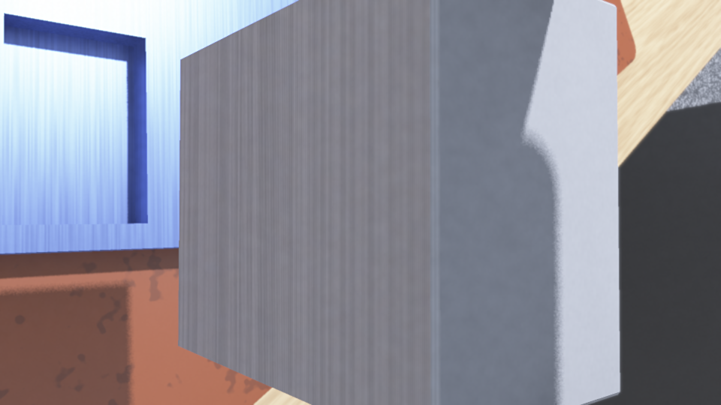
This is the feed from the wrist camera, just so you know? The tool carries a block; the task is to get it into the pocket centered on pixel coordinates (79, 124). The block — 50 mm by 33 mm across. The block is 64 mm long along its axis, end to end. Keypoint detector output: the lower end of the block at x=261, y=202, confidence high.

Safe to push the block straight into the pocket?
Not yet. Tilt the block's rear end 3 degrees up in the image, pivoting on its leading end. Move the block 28.4 mm up in the image and 6.7 mm closer to the camera. Then guide it straight in.
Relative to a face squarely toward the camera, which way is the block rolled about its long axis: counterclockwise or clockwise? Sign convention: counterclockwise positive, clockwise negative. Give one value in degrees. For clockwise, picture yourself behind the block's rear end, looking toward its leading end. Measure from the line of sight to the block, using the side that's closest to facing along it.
-2
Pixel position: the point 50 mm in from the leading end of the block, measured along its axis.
x=451, y=198
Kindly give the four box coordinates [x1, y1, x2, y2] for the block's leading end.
[180, 64, 329, 341]
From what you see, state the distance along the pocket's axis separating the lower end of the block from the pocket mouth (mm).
64.2 mm
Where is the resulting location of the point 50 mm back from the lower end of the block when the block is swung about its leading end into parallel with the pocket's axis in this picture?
x=453, y=178
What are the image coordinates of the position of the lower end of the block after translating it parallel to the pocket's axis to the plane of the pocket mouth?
x=144, y=217
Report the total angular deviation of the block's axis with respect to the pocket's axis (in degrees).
3 degrees
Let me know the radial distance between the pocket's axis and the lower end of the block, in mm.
29.2 mm
